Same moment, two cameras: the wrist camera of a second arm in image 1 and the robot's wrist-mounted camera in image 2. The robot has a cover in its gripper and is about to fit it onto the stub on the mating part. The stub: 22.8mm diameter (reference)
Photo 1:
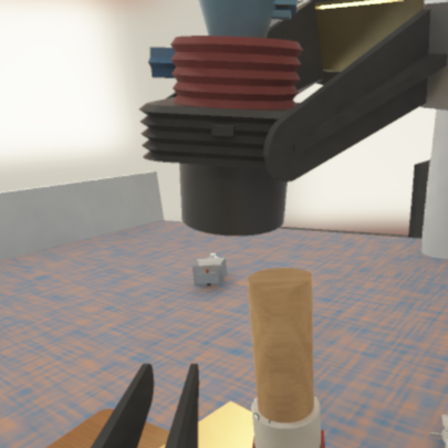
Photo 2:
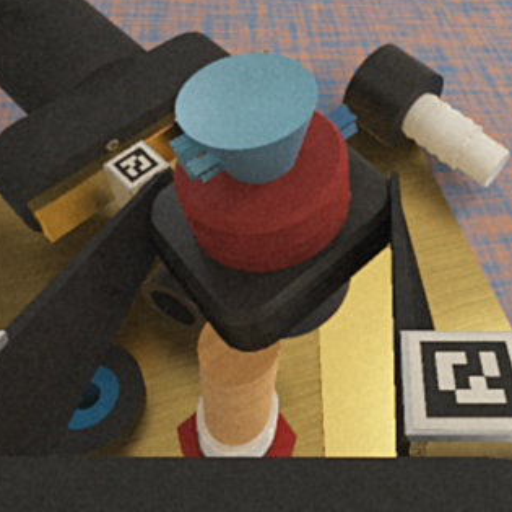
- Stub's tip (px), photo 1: (279, 277)
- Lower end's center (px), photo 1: (233, 218)
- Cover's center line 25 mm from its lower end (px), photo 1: (234, 139)
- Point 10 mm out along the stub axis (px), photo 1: (278, 249)
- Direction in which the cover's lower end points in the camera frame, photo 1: [-0.04, 0.86, 0.52]
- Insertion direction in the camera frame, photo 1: [0.08, 0.92, 0.39]
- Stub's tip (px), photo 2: (239, 342)
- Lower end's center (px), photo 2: (288, 276)
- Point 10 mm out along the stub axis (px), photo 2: (240, 327)
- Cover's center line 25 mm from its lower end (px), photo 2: (276, 223)
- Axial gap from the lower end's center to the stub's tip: 21.3 mm
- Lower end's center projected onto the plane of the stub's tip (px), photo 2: (283, 312)
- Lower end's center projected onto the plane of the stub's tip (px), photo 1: (238, 278)

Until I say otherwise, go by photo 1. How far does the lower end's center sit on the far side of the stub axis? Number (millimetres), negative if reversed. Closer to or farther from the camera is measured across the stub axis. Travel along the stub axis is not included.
+2.2

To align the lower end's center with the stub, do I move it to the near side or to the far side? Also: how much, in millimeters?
2.2 mm to the near side

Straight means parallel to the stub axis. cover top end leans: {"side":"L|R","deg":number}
{"side":"R","deg":7}

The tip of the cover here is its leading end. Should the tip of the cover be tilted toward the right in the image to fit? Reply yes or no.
yes

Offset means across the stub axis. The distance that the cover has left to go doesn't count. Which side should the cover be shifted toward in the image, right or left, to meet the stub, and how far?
Right, 14.7 mm

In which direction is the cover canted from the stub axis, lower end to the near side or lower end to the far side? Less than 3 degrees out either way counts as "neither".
Far side

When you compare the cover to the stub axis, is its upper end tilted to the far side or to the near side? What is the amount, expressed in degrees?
8 degrees to the near side

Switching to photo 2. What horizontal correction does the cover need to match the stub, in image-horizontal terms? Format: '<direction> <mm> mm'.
left 11.6 mm

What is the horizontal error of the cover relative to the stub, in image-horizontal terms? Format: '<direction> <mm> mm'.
right 11.6 mm

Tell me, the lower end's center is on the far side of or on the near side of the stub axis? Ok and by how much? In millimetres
9.3 mm to the far side
